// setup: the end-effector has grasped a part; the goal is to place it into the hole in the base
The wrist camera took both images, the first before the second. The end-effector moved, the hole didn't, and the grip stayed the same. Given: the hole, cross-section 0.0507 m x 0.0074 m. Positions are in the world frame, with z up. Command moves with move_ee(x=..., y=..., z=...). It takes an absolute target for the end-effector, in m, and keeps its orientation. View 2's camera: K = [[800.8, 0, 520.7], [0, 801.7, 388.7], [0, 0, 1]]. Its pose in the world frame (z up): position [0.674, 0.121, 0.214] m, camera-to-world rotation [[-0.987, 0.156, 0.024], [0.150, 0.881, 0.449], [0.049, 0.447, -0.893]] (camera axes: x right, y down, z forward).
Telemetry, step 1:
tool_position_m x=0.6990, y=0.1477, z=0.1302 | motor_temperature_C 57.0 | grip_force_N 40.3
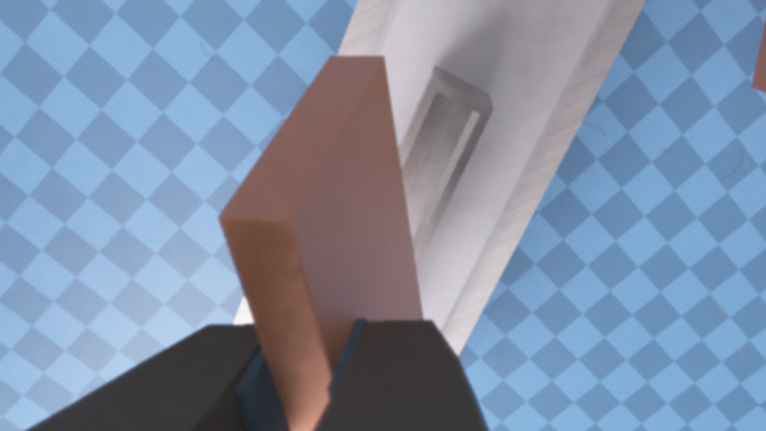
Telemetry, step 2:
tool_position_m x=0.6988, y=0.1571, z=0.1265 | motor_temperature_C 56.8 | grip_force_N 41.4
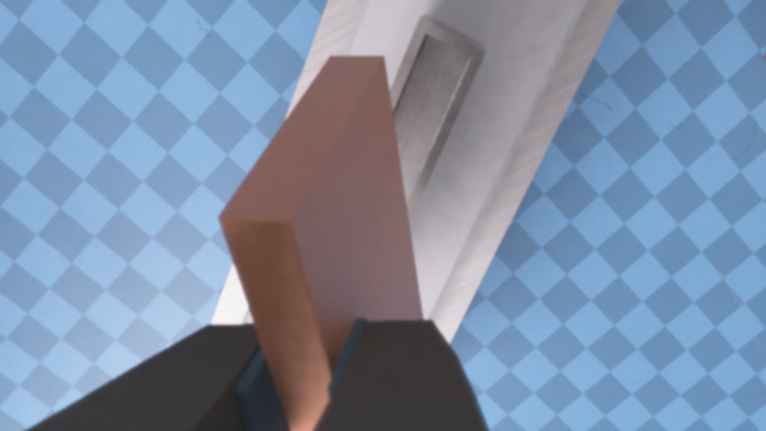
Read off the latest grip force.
41.4 N
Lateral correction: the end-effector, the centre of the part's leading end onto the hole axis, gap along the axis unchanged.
move_ee(x=0.7007, y=0.1557, z=0.1265)
